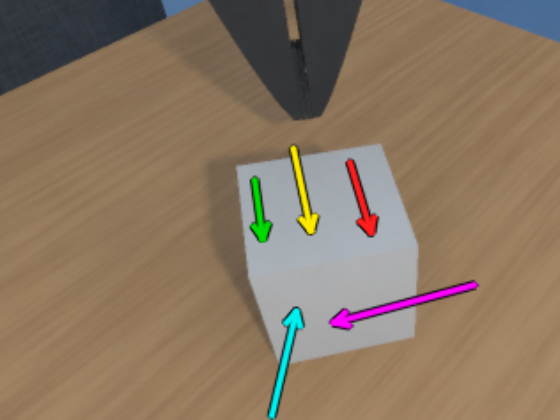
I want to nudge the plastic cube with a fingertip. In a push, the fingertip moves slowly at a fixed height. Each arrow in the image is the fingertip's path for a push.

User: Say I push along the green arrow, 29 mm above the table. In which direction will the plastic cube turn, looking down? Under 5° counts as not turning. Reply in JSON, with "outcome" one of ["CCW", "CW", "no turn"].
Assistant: {"outcome": "CCW"}
